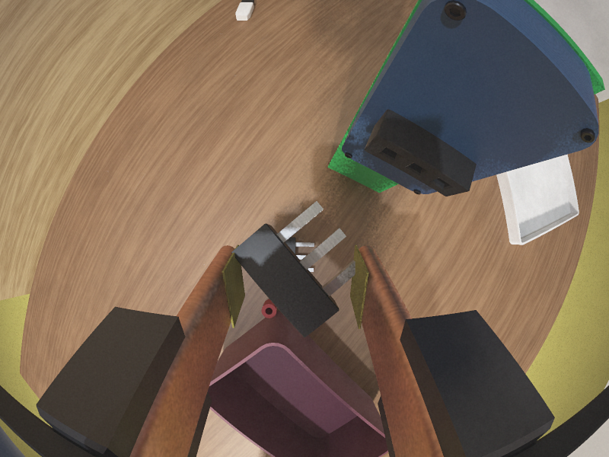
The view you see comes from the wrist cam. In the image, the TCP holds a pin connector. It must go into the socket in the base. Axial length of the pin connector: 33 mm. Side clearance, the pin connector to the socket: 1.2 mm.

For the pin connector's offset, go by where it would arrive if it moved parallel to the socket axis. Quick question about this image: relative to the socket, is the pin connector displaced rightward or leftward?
It's displaced leftward.
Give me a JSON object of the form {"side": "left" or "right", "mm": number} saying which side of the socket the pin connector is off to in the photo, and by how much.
{"side": "left", "mm": 16}
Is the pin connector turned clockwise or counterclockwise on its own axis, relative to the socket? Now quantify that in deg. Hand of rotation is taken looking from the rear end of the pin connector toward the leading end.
Counterclockwise, 2.8°
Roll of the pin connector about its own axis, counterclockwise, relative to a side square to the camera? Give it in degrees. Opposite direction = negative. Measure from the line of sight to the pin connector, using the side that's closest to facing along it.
-4.4
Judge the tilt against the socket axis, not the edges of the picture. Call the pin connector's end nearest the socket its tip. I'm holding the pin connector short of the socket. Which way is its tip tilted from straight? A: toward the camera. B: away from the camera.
B
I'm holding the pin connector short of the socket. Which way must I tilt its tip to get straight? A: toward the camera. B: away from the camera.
A
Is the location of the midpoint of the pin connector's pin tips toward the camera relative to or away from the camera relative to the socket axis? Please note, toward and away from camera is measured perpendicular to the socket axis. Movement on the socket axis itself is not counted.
Toward
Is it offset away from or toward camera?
Toward
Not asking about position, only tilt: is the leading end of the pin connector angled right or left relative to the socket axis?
Right
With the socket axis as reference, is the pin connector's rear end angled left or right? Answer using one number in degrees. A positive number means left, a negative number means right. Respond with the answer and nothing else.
24.3
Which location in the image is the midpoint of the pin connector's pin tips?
(342, 232)
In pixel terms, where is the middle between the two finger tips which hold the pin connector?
(296, 272)
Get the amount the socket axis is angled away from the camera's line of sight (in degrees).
66.0°
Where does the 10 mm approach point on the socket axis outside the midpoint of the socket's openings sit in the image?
(408, 192)
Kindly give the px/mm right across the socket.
2.6
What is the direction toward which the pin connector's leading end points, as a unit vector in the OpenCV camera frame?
[0.77, -0.64, 0.03]
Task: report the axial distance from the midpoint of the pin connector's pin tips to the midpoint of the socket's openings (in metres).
0.034 m
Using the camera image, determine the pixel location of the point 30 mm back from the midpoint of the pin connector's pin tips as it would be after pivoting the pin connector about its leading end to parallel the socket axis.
(305, 310)
